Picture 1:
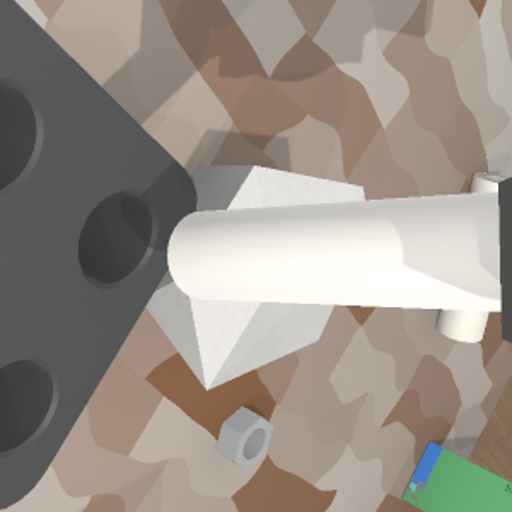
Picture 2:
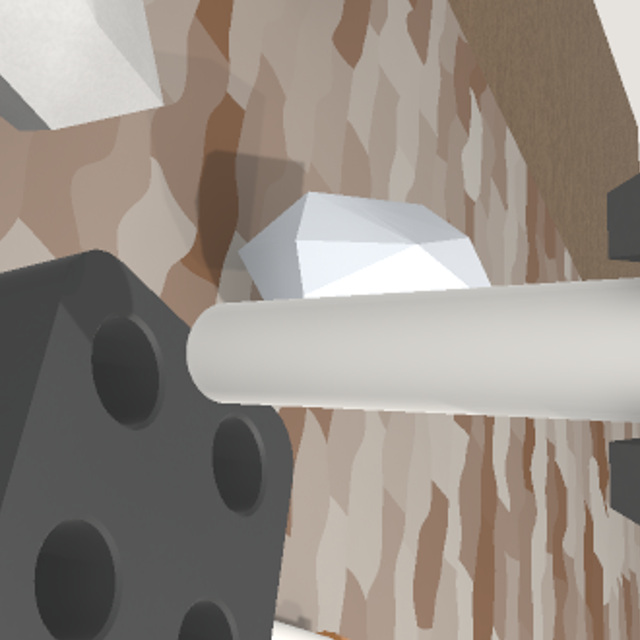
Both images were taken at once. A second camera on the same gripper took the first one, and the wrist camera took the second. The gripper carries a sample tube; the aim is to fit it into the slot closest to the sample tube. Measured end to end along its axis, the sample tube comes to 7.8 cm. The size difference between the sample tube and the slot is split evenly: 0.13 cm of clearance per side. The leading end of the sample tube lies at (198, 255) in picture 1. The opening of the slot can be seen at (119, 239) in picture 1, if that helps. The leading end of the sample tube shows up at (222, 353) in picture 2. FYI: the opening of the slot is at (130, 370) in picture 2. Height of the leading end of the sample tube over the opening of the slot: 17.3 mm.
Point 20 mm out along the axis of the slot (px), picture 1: (208, 281)
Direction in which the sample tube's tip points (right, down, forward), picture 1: [-0.68, 0.01, 0.73]
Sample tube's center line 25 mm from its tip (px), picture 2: (360, 352)
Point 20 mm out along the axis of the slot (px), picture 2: (251, 348)
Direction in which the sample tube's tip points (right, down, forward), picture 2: [-0.68, 0.01, 0.73]
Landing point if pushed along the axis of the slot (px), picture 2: (116, 372)
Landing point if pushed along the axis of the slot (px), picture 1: (121, 221)

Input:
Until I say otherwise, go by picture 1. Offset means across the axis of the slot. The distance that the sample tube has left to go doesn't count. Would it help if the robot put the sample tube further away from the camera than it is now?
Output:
Yes

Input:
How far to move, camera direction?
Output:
1.3 mm away from the camera.

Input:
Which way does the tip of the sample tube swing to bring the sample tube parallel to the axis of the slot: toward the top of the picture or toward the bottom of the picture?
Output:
Up

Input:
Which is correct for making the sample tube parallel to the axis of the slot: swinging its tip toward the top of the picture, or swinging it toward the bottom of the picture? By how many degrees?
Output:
15° up

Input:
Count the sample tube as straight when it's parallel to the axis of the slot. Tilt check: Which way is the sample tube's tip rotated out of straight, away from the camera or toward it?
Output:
The tip is rotated 15° away from the camera.

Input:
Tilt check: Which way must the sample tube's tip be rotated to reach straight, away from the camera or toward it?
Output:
The tip must be rotated 15° toward the camera.

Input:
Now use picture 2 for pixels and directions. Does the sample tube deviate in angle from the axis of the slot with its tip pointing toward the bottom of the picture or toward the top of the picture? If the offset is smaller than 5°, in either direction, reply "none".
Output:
Up

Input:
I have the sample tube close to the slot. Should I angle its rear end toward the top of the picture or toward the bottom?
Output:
Top
